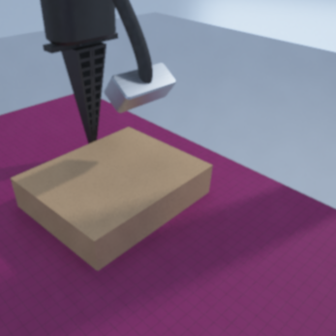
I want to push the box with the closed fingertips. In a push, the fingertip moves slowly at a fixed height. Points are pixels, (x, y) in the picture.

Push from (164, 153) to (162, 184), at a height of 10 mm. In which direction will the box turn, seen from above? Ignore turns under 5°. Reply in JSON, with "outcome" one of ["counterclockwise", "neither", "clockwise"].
{"outcome": "clockwise"}
